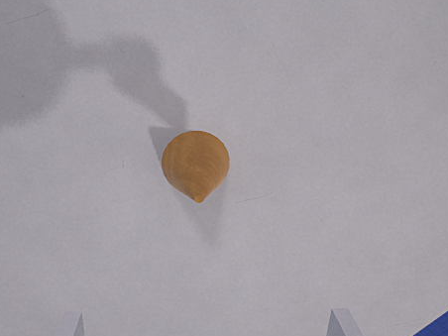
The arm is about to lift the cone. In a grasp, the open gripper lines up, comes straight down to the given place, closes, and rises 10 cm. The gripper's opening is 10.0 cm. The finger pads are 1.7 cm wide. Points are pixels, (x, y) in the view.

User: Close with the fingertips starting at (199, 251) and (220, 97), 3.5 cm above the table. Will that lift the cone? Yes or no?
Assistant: Yes
